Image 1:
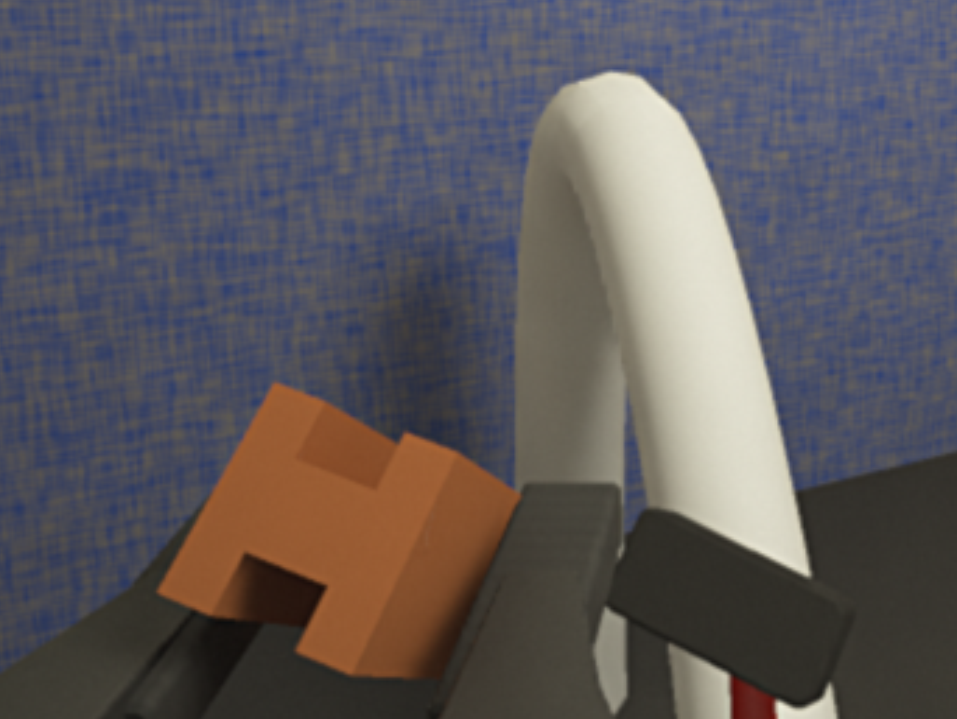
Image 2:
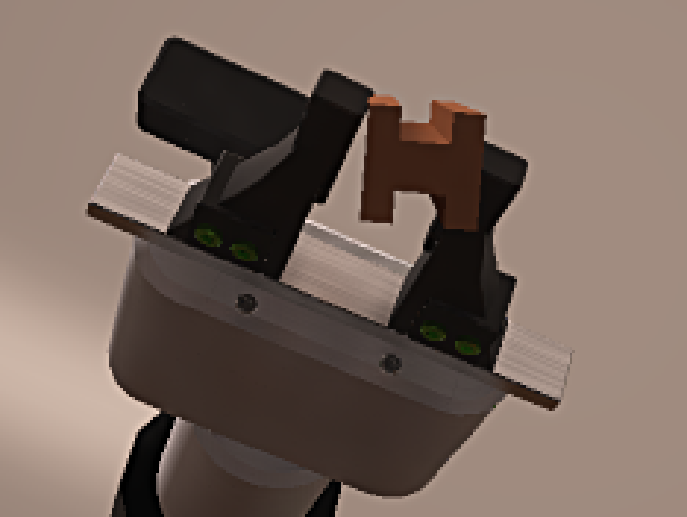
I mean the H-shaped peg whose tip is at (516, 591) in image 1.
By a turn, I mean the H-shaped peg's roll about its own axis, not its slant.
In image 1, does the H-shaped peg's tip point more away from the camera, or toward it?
away

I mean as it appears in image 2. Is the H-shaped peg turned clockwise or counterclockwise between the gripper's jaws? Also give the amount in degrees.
counterclockwise, 19 deg

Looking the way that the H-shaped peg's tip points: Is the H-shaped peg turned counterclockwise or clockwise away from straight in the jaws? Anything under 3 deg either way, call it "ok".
clockwise

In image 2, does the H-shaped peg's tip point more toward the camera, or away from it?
toward
